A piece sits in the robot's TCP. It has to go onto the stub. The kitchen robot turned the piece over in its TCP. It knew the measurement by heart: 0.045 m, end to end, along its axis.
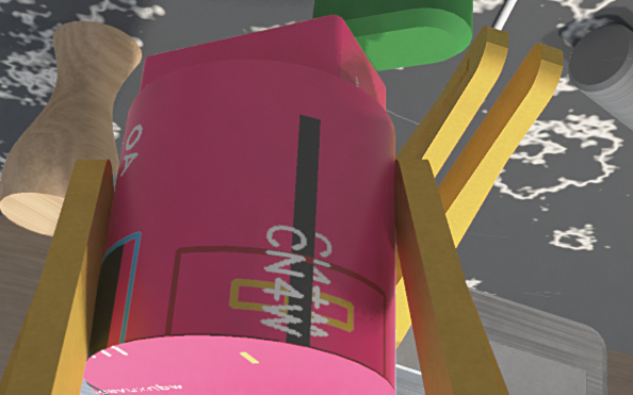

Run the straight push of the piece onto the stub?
No. Tilt the piece's back end 3 deg to the left, pivoting on its leading end. Shift the piece 16 mm to the right and 7 mm nearer to the camera. Then slide it straight on.
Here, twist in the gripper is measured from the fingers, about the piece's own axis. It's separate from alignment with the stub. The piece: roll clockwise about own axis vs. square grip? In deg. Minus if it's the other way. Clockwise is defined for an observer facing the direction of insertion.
-26
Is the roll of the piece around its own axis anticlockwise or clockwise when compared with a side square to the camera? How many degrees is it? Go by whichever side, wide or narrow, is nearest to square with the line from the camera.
anticlockwise, 28 deg
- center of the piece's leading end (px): [265, 73]
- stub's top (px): [387, 51]
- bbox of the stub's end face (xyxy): [321, 27, 457, 72]
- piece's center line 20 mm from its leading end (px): [254, 198]
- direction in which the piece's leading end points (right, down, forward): [0.08, -0.82, 0.56]
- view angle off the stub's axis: 55 deg
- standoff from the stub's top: 1 mm
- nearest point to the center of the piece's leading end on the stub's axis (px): [387, 58]
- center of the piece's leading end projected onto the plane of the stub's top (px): [266, 66]
